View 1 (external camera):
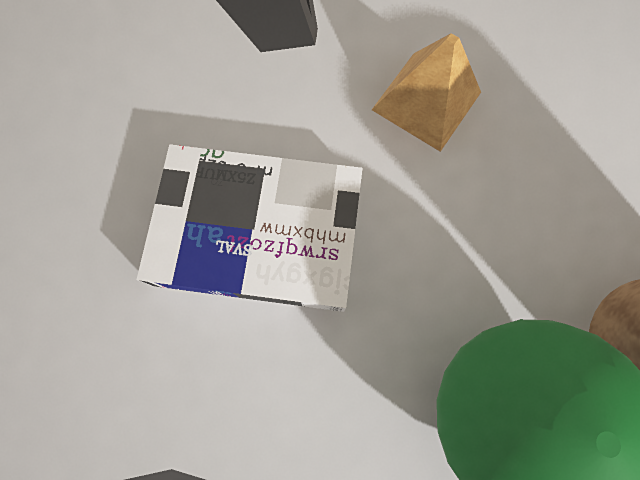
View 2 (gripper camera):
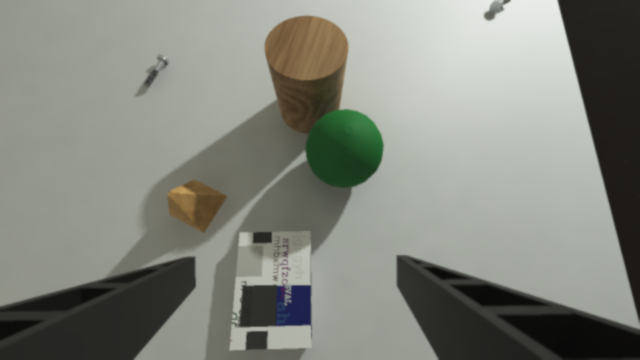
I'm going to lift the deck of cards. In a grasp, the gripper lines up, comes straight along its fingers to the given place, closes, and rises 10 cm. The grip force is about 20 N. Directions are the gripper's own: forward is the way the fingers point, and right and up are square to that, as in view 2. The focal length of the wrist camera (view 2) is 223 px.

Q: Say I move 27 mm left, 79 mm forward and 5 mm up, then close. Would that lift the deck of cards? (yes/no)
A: no

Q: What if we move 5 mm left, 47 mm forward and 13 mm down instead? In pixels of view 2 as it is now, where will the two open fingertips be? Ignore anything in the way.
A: (225, 260) and (364, 259)

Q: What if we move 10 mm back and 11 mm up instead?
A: (182, 256) and (404, 254)
